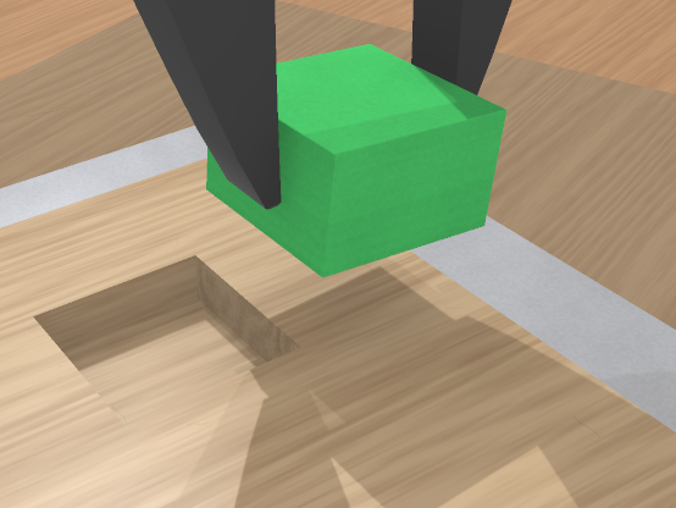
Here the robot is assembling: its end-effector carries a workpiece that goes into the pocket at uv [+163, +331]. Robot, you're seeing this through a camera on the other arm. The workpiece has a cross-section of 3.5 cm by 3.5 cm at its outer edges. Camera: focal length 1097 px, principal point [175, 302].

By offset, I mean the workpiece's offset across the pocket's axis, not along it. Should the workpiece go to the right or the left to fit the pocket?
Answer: It should go to the left.
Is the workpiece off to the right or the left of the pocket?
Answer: It's off to the right.
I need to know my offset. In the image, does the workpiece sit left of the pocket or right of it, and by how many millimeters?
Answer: Right of it, 32.6 mm
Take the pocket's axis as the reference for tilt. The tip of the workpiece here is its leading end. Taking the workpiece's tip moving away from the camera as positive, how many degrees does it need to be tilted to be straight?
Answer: 3°
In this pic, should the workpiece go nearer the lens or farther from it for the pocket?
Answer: Nearer
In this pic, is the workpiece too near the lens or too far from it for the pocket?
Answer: Too far
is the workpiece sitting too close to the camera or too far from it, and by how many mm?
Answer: too far from the camera, 8.8 mm
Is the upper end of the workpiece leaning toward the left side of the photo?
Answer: No
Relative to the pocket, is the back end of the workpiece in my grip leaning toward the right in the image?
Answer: Yes
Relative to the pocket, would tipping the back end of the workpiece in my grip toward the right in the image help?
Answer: No
